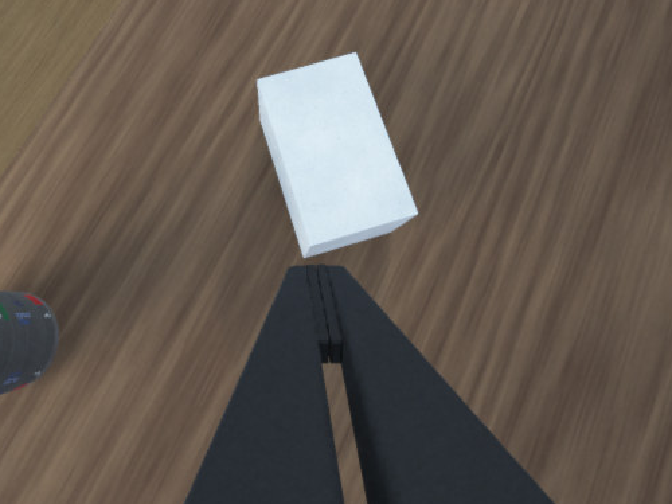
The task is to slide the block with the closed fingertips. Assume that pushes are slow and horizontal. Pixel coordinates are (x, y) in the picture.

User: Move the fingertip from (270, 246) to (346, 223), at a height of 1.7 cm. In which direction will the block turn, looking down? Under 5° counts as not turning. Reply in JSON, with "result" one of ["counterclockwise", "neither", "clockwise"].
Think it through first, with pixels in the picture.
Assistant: In the picture, it goes mostly right.
The center of mass is at (328, 160). Projected to the push's height, it's at (326, 166).
The push's line passes below the center of mass.
Pushing right, below the center of mass, turns it counterclockwise.
Answer: {"result": "counterclockwise"}
